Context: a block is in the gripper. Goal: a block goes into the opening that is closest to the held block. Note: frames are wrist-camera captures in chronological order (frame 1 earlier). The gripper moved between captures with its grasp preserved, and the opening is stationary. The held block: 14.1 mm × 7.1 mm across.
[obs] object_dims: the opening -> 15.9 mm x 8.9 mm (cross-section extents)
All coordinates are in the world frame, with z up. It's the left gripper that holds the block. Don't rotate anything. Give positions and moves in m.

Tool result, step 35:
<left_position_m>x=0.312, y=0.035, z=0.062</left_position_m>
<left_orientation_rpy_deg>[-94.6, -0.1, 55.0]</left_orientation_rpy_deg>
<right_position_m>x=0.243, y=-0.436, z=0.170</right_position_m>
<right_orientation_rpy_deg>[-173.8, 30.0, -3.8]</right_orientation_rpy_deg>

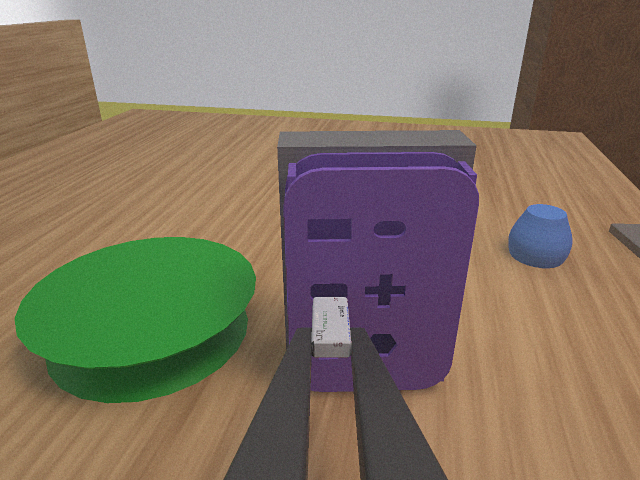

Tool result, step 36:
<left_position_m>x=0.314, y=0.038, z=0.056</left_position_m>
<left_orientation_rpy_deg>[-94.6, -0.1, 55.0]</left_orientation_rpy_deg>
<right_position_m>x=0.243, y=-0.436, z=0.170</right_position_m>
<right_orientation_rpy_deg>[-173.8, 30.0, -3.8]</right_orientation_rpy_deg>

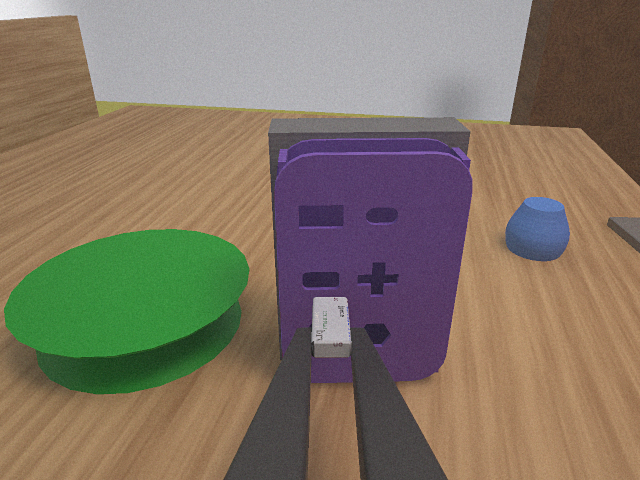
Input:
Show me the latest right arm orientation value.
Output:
[-173.8, 30.0, -3.8]
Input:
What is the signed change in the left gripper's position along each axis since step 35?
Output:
x=0.002, y=0.003, z=-0.006
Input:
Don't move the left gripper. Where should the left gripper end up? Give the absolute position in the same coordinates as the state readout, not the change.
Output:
x=0.314, y=0.038, z=0.056
